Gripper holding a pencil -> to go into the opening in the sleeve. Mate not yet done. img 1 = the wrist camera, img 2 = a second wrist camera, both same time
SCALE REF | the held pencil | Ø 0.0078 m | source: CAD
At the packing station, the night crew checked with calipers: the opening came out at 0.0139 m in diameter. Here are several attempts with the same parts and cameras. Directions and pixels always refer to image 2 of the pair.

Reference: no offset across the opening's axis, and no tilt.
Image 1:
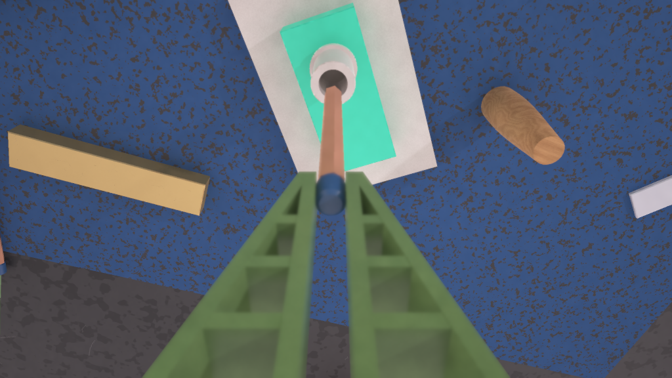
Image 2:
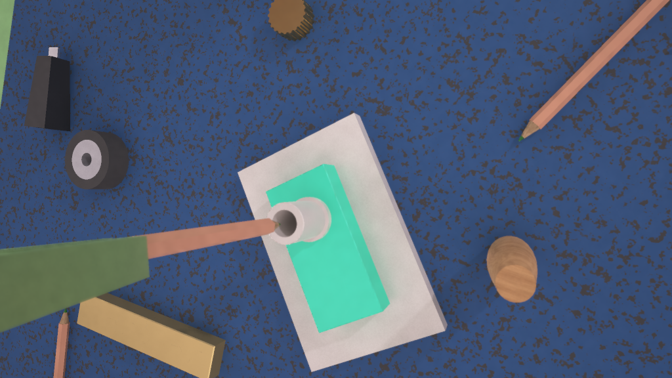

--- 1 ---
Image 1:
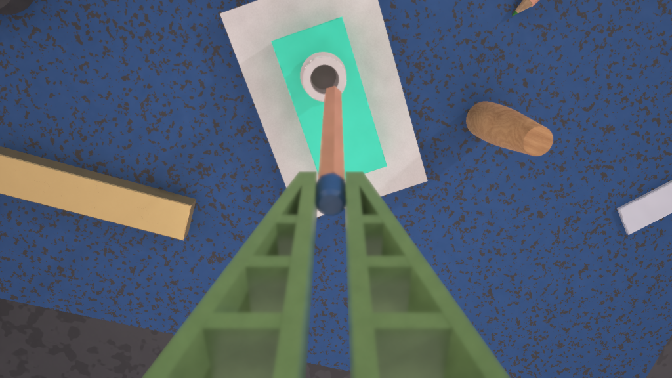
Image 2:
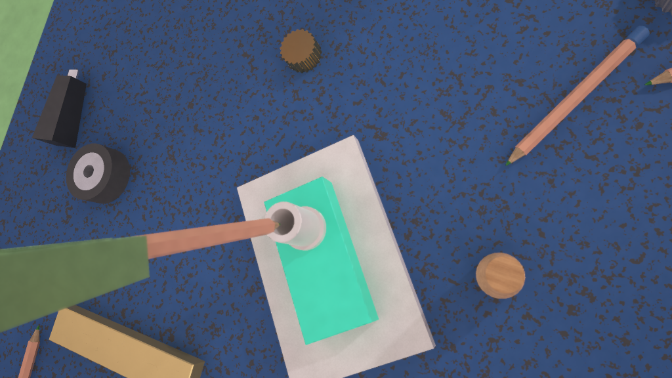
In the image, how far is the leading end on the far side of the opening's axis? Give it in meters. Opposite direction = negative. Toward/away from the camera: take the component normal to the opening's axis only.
-0.0043
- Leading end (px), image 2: [279, 224]
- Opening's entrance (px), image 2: [282, 221]
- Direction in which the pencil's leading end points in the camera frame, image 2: [0.34, 0.00, 0.94]
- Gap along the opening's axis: 0.0104 m

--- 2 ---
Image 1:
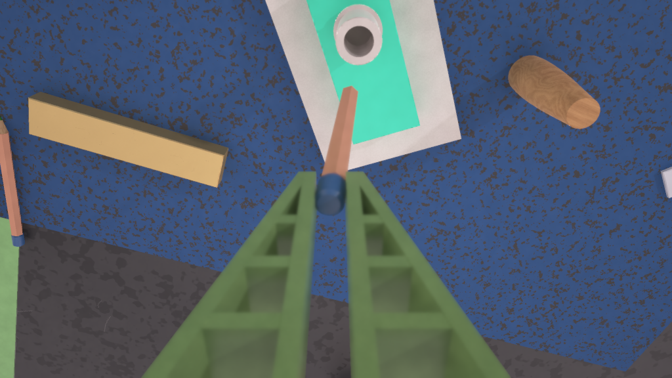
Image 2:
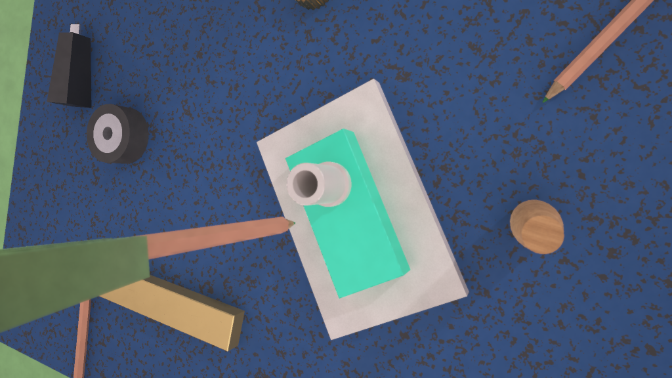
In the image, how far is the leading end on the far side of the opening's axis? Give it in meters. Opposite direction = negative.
0.0032
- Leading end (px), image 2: [294, 222]
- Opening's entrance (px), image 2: [305, 184]
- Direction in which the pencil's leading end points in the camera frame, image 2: [0.42, -0.01, 0.91]
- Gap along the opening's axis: 0.0083 m
